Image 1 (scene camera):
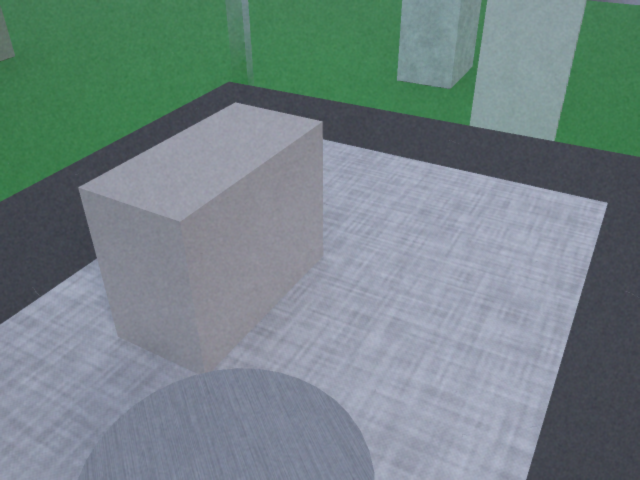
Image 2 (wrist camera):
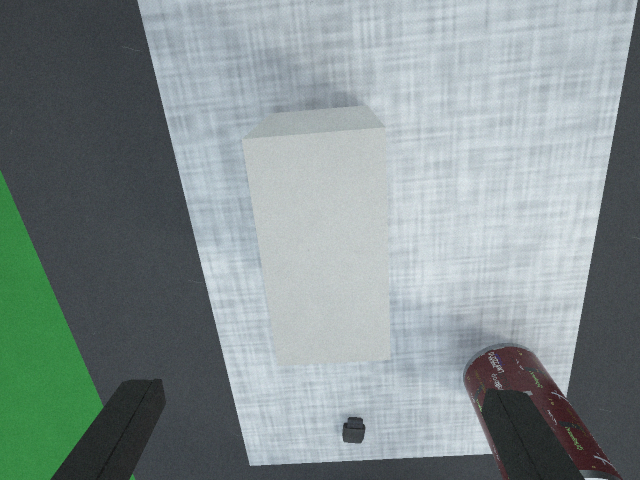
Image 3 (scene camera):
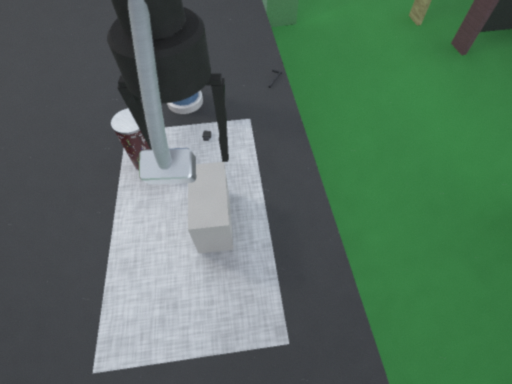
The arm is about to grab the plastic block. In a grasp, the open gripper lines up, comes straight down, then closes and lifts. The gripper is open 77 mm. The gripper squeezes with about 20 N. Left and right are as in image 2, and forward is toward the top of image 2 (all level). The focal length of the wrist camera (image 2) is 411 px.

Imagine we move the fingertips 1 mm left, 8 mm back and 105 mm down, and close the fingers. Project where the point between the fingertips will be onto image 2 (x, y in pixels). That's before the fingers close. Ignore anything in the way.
(325, 245)

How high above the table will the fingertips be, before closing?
105 mm

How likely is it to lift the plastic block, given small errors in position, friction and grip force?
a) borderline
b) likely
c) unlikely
c
